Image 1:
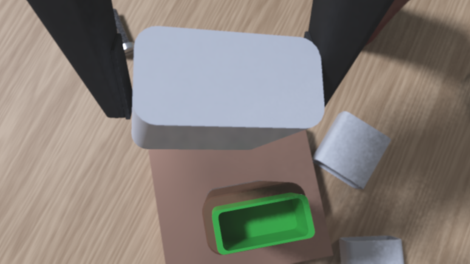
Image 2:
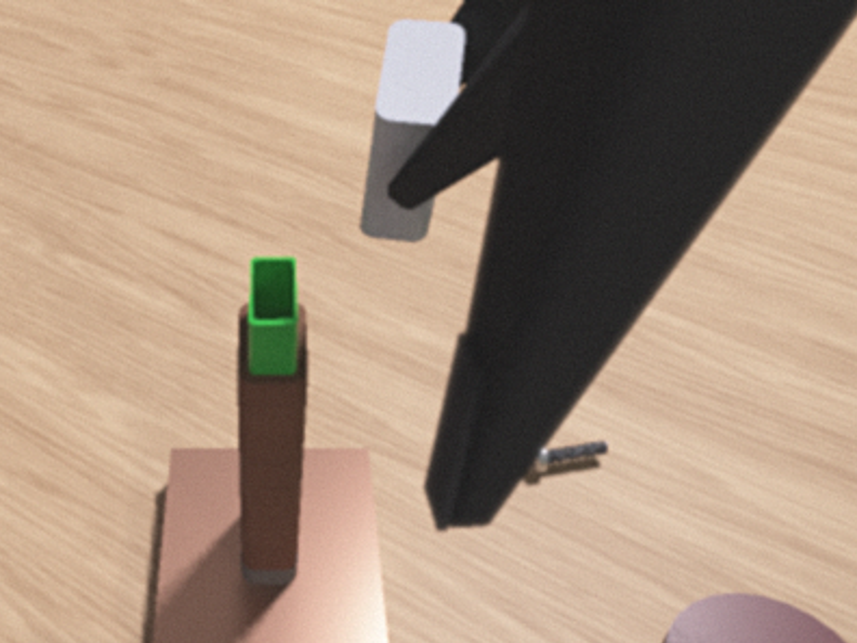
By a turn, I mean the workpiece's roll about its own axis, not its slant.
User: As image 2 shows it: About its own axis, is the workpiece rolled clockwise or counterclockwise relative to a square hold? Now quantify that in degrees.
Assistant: 0.0 deg
